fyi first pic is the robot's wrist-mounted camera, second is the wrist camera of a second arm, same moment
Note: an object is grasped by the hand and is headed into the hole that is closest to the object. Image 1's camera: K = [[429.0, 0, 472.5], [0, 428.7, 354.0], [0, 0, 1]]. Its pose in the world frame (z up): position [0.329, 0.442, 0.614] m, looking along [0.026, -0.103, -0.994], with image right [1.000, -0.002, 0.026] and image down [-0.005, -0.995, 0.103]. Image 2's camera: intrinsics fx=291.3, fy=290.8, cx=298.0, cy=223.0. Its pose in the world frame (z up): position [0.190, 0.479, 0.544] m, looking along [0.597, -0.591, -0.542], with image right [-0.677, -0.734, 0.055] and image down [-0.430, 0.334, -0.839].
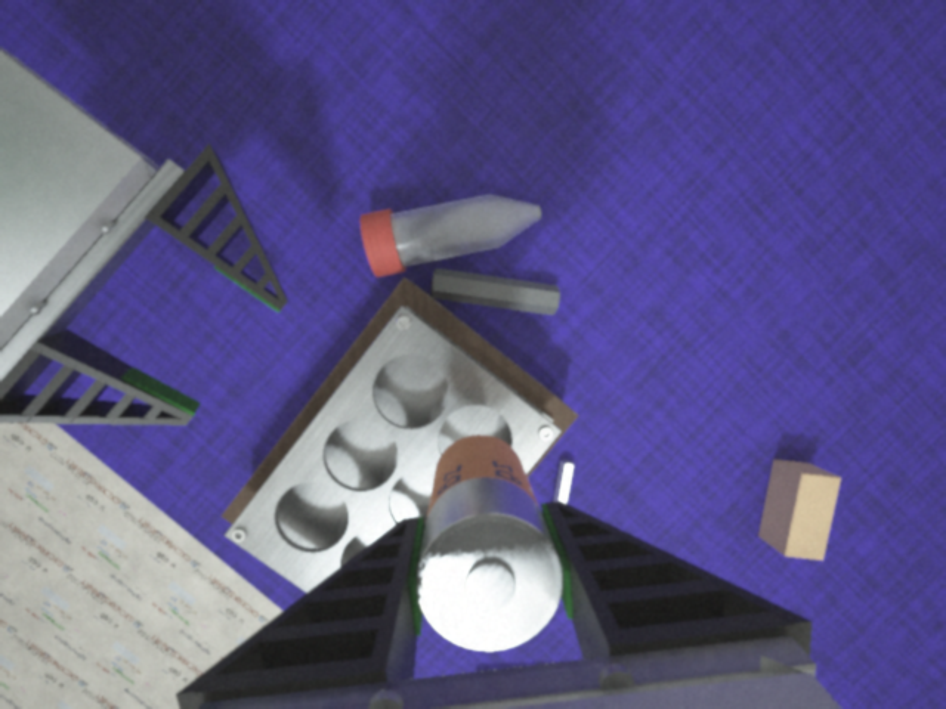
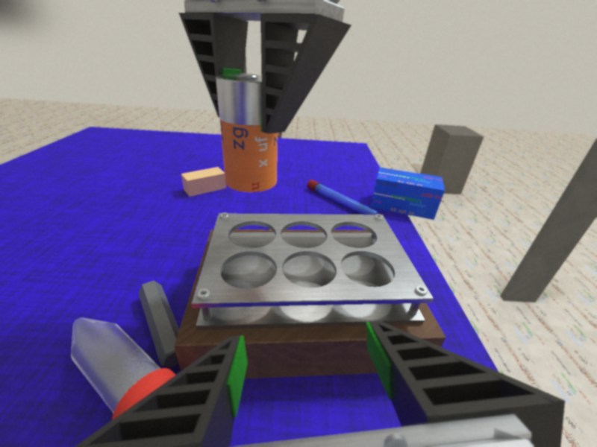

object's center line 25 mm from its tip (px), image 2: (249, 143)
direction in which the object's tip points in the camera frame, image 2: [-0.06, 0.84, 0.54]
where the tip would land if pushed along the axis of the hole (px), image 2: (253, 233)
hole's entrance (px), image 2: (252, 233)
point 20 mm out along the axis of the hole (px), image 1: (477, 456)
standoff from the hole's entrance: 41.4 mm
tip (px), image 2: (251, 181)

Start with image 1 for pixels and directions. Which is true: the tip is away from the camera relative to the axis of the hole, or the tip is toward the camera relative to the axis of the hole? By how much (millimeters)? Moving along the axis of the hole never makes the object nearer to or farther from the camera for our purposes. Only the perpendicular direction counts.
away, 0.6 mm
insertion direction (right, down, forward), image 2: [-0.05, 0.84, 0.54]
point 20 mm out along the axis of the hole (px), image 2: (251, 209)
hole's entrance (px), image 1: (475, 441)
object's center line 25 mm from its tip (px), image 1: (482, 509)
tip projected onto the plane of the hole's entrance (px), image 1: (475, 443)
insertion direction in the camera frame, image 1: [-0.03, -0.10, 0.99]
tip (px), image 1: (479, 478)

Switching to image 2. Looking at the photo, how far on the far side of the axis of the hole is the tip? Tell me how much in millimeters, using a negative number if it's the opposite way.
+0.4

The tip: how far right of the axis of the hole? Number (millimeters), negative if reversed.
+0.5
